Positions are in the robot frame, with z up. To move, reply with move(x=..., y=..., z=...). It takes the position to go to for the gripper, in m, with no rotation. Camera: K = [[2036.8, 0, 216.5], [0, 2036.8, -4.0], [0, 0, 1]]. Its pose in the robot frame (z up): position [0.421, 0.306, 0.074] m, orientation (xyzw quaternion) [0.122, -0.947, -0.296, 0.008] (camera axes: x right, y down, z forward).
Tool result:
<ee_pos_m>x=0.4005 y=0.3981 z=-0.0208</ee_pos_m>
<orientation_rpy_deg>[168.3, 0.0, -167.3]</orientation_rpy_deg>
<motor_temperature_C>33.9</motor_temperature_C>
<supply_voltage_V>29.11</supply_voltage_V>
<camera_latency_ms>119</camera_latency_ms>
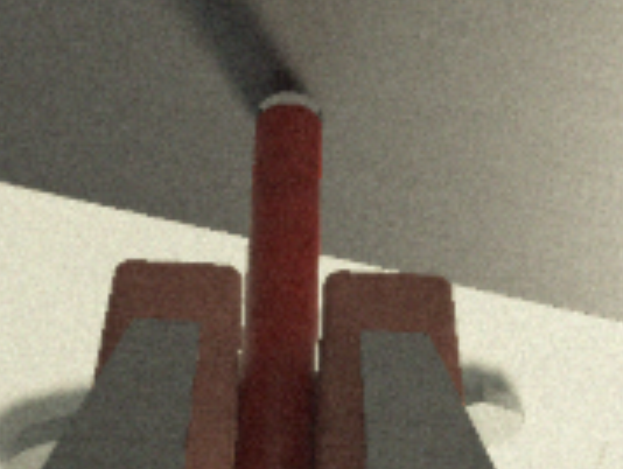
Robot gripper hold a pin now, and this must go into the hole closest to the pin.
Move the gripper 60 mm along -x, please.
move(x=0.3405, y=0.3981, z=-0.0208)
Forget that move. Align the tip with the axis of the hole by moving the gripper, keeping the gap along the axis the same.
move(x=0.4005, y=0.3981, z=-0.0208)
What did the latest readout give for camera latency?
119 ms
